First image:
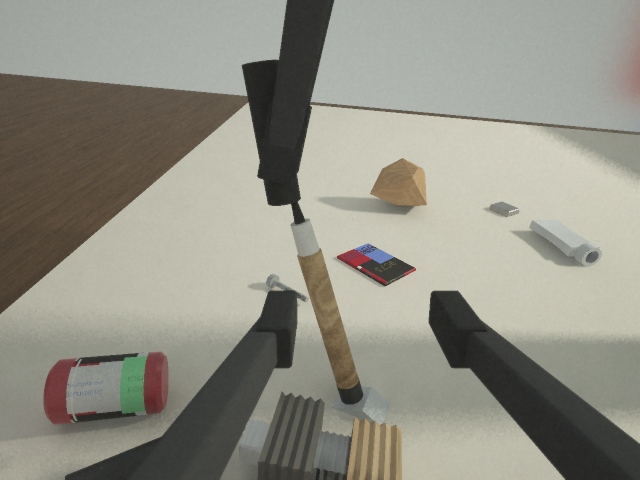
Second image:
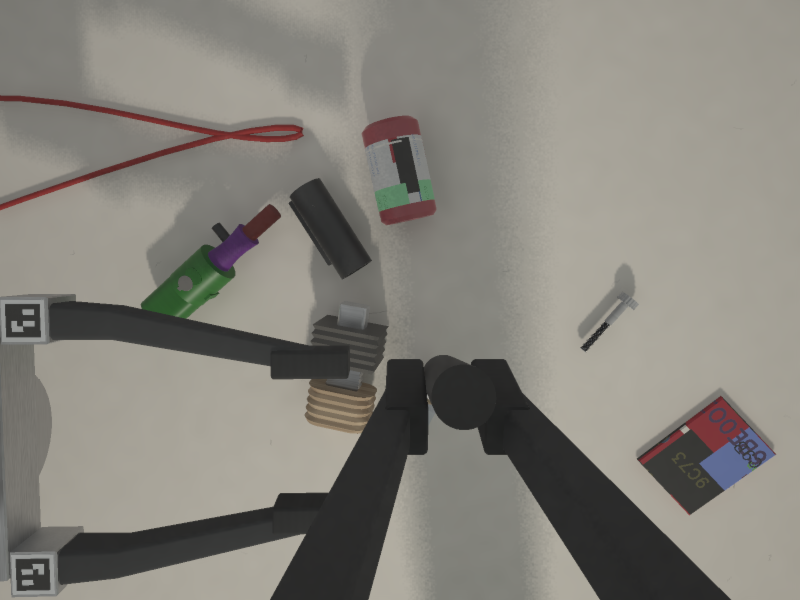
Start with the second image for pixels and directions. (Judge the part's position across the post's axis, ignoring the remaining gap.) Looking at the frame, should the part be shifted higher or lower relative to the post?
Lower
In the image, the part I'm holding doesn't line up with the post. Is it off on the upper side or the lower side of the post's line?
upper
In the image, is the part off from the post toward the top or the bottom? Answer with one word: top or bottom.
top
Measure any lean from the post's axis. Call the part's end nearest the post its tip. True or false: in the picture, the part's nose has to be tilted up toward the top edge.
False
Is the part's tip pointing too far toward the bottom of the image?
No
